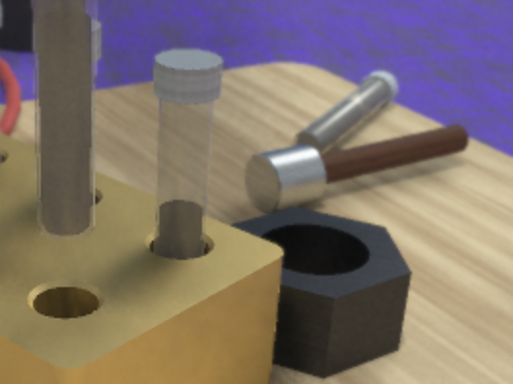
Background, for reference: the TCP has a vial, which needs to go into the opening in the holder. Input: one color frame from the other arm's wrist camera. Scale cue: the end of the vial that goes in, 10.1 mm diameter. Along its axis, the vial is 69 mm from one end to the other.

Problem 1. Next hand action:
It's lined up and straight, so guide it straight in.
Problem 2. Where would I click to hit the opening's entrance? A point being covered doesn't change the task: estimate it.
[65, 298]
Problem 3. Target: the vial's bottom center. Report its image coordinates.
[66, 229]
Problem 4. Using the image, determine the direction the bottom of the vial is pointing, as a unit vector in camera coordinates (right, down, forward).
[-0.01, 0.89, 0.46]
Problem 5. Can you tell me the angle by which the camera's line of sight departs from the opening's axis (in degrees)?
60
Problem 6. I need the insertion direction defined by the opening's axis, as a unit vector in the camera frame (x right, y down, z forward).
[-0.01, 0.89, 0.46]
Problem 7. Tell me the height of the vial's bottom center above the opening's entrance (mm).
13.7
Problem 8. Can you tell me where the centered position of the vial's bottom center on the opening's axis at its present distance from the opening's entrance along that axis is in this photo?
[65, 231]
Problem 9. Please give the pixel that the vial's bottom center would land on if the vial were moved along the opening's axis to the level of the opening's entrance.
[66, 297]
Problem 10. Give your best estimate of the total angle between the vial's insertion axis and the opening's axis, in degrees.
0
